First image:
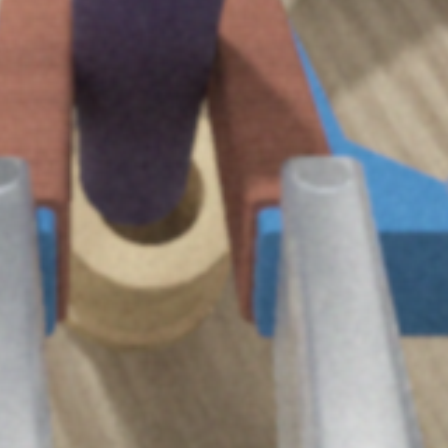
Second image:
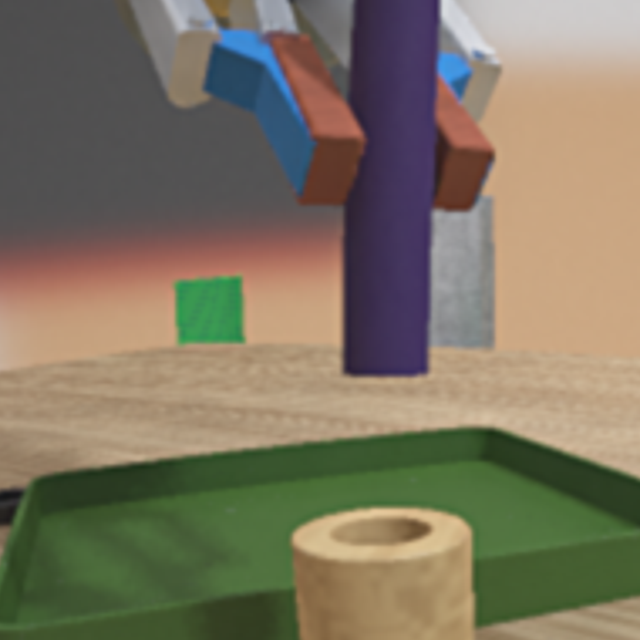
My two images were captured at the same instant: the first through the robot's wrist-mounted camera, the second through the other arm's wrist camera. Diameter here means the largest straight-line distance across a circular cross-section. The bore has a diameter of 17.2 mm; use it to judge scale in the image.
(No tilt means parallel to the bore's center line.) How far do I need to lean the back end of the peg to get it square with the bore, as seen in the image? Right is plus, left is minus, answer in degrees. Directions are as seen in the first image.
2°
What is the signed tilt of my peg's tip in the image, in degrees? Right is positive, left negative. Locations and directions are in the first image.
2°
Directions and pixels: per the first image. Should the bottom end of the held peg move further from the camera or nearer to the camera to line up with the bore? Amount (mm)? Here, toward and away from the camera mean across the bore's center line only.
5.9 mm further
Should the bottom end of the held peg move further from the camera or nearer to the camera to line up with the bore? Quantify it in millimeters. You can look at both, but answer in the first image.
5.9 mm further
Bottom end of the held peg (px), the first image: (133, 171)
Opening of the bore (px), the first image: (148, 190)
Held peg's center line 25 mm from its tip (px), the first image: (138, 103)
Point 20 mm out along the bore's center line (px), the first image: (159, 147)
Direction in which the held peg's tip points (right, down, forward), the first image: [0.00, 0.49, 0.87]
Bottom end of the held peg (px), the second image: (385, 373)
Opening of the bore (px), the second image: (380, 530)
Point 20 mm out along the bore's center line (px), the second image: (375, 409)
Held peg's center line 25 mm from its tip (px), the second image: (387, 222)
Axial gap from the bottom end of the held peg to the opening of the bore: 25.1 mm
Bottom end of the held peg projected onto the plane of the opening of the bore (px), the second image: (390, 520)
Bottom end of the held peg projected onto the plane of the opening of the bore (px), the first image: (122, 223)
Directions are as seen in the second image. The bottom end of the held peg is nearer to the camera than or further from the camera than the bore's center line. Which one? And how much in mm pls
6.3 mm further
